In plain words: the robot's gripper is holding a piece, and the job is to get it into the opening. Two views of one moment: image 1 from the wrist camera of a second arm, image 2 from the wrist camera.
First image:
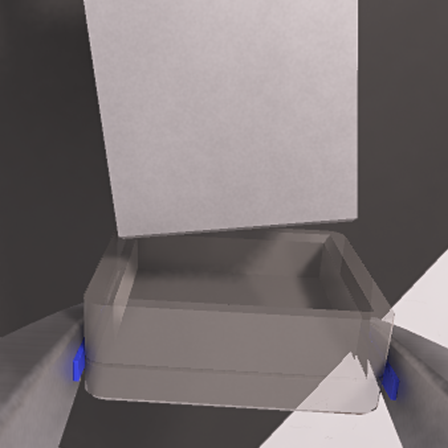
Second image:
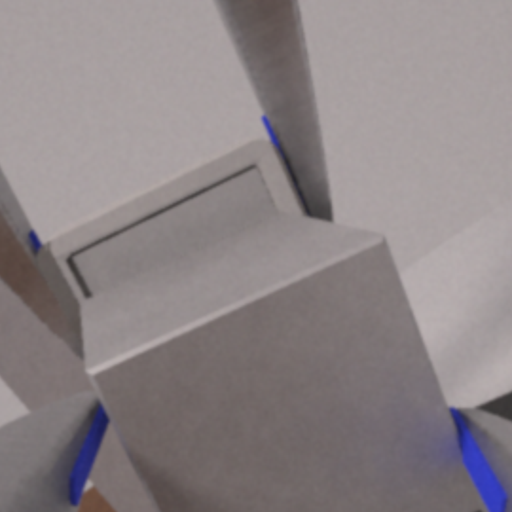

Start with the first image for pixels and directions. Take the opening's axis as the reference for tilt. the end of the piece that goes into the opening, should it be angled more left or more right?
left
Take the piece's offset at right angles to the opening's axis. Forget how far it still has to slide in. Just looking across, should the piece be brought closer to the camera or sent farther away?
closer
